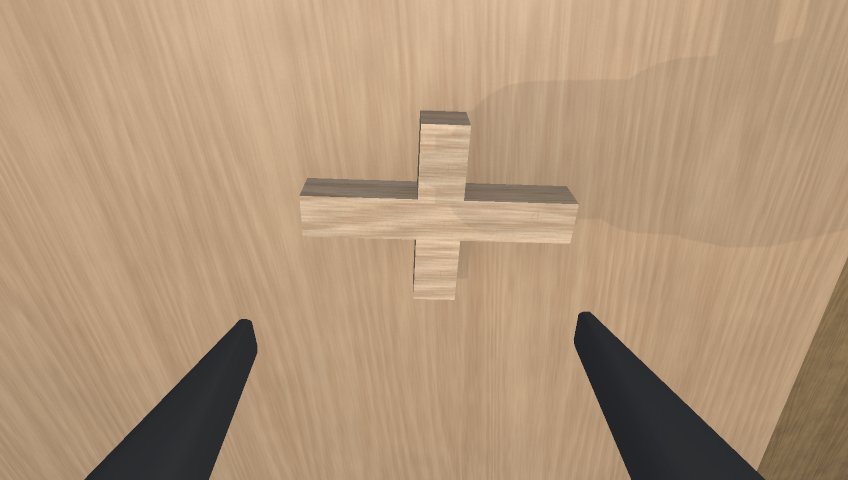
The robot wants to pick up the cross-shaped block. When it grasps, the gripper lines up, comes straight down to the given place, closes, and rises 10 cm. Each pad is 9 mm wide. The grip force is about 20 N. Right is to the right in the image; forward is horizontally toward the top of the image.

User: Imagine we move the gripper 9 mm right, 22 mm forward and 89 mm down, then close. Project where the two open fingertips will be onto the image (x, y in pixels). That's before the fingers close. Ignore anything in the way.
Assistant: (342, 102) and (533, 99)

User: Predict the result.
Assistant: The fingers miss it, and close on air.

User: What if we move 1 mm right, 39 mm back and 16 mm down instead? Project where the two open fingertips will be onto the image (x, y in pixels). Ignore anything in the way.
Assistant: (299, 409) and (538, 403)

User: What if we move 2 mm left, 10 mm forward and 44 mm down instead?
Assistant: (285, 191) and (525, 187)

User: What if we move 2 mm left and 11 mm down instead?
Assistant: (260, 300) and (552, 294)

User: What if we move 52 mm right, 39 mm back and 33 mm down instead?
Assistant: (484, 358) and (696, 353)
